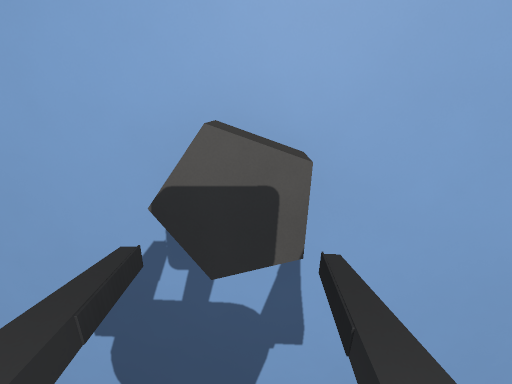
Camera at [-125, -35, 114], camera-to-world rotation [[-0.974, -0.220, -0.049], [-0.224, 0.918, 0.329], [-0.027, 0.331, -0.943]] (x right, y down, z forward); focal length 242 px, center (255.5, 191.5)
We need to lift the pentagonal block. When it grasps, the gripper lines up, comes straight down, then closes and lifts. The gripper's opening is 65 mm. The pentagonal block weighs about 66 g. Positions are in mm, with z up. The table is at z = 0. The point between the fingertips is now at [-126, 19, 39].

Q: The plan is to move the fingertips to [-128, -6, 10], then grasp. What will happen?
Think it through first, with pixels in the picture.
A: Open fingertips: [182, 171] and [328, 176]
Their height above the table: 10 mm
Way in: a finger hits the pentagonal block at [173, 190].
Answer: A finger hits the pentagonal block on the way in.

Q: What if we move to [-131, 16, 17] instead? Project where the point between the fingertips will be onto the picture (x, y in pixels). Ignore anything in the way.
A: [249, 227]
